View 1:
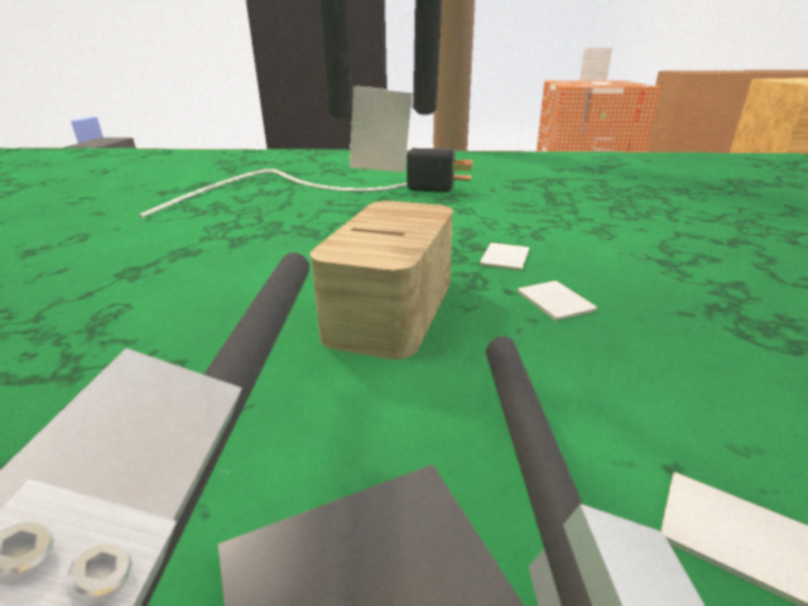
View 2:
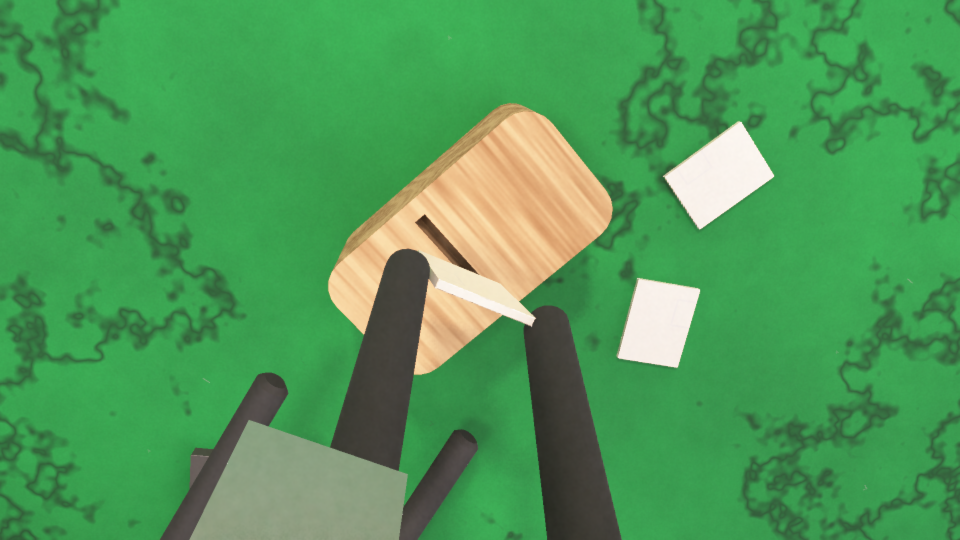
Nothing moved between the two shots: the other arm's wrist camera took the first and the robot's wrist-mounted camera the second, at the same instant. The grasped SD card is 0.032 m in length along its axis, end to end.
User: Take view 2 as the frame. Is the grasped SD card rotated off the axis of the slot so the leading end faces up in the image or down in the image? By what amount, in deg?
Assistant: down, 3°
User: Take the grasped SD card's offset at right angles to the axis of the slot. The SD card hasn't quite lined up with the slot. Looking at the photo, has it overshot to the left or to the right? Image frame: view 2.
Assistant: It has overshot to the right.
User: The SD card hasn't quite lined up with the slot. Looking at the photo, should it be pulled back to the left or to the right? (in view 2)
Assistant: It should be pulled back to the left.
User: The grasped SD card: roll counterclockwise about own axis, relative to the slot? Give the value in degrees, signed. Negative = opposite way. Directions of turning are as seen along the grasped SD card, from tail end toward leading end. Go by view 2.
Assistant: 24
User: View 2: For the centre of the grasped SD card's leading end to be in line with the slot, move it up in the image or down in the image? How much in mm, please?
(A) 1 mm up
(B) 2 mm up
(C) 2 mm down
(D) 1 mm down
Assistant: C
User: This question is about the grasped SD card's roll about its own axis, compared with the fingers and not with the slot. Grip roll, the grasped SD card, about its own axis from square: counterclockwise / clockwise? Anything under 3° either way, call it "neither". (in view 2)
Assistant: neither
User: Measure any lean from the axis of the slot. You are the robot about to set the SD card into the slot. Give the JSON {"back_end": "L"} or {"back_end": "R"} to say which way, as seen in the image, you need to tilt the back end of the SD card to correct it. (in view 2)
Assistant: {"back_end": "L"}
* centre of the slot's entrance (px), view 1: (377, 231)
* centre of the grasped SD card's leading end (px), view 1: (377, 169)
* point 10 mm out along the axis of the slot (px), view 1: (376, 210)
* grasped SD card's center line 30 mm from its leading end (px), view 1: (383, 94)
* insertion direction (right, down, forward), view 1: [0.01, 0.89, 0.46]
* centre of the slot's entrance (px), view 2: (448, 250)
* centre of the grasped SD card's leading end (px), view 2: (458, 270)
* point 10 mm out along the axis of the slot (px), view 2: (449, 259)
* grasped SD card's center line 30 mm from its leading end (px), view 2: (484, 301)
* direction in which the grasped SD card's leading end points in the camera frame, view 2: [-0.22, -0.22, 0.95]
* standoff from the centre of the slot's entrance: 27 mm
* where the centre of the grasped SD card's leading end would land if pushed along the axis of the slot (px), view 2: (455, 244)
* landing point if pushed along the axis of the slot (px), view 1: (379, 229)
